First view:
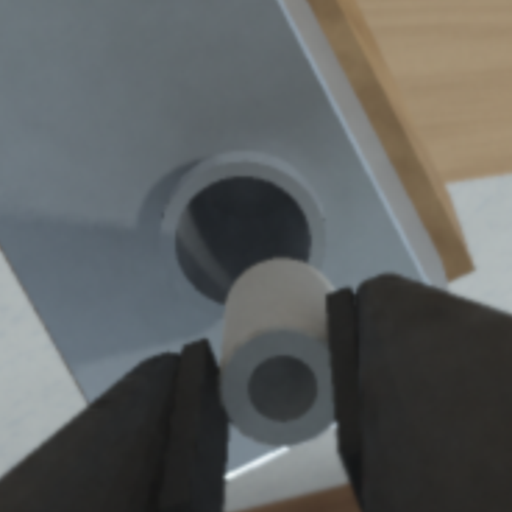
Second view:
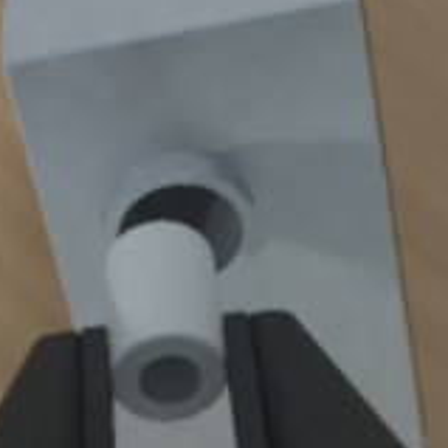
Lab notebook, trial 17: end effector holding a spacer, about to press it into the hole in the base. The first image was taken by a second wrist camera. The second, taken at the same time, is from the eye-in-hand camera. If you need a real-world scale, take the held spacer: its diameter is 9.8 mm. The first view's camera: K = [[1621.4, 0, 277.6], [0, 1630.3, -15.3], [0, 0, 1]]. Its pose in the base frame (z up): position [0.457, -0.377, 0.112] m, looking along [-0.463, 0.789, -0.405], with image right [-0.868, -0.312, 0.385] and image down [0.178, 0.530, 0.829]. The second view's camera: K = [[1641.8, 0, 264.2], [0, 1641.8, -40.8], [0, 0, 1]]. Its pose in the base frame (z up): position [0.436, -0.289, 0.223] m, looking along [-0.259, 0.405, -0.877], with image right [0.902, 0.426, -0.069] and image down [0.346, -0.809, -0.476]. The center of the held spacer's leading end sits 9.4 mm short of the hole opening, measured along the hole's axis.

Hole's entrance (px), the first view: (243, 242)
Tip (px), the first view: (282, 314)
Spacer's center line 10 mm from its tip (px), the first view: (282, 361)
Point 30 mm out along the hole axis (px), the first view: (233, 379)
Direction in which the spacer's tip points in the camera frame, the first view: [0.00, -0.17, 0.99]
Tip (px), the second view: (160, 265)
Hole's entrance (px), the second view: (180, 235)
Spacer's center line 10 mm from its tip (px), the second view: (166, 339)
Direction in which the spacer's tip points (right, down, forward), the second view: [-0.11, -0.47, 0.88]
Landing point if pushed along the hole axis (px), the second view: (154, 203)
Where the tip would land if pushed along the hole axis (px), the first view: (282, 275)
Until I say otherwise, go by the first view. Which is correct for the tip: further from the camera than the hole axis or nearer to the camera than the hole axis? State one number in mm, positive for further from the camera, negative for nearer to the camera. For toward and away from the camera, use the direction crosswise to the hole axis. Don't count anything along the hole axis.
+3
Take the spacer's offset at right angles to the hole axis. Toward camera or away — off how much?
3 mm away from the camera.
